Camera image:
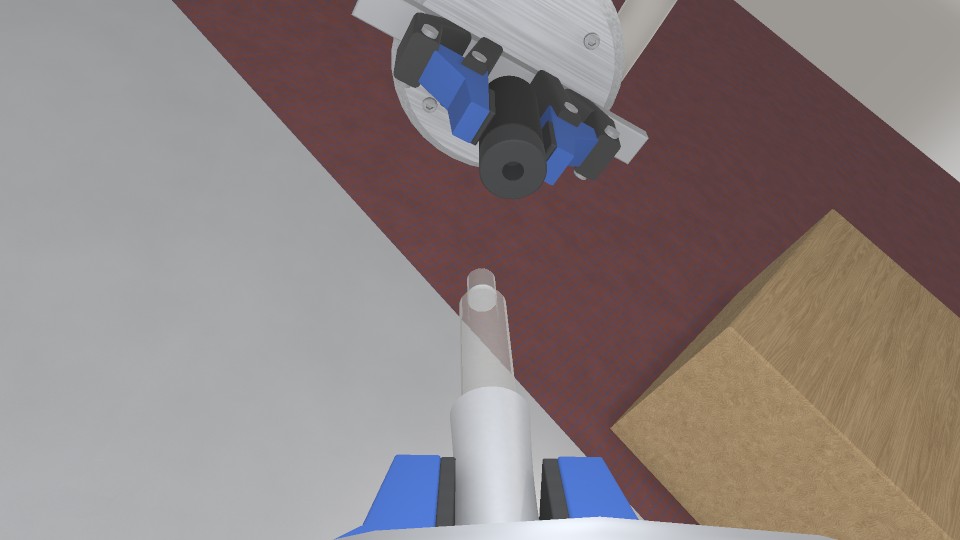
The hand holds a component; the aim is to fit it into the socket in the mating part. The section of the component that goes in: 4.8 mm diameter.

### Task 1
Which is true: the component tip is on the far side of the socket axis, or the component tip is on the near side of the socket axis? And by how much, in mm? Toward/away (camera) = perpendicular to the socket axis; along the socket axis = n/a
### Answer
12.4 mm to the near side

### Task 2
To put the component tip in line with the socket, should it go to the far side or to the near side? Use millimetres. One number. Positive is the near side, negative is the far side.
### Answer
-12.4

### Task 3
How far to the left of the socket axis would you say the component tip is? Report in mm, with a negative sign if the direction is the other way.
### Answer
7.4

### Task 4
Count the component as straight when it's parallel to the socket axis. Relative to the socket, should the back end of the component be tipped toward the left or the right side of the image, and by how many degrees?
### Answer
Toward the left side, 2 degrees

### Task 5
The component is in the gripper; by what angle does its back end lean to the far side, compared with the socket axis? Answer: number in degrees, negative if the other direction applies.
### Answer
-4

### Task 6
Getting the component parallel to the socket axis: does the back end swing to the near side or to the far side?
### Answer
Far side
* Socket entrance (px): (513, 171)
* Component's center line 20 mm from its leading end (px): (486, 357)
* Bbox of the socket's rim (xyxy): [502, 161, 524, 180]
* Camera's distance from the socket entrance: 17.1 cm
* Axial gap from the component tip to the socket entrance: 57.6 mm
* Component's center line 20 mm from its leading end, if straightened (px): (480, 364)
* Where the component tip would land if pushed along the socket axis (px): (481, 127)
